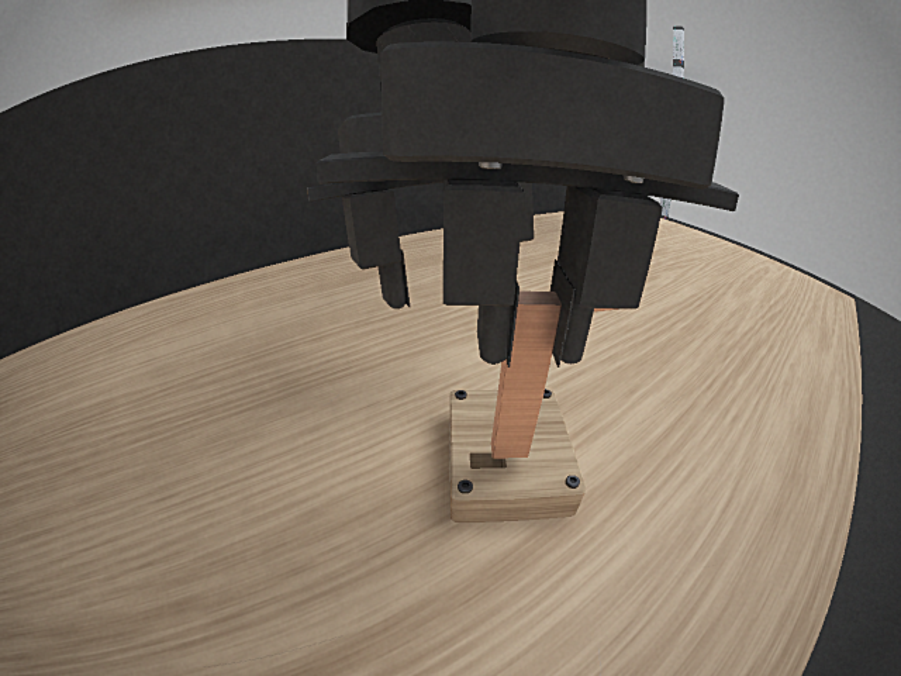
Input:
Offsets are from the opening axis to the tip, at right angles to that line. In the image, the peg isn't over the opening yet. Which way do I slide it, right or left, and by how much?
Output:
Left, 8 mm
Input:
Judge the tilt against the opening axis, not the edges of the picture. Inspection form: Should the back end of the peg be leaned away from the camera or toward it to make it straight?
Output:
The back end should be leaned 3° away from the camera.
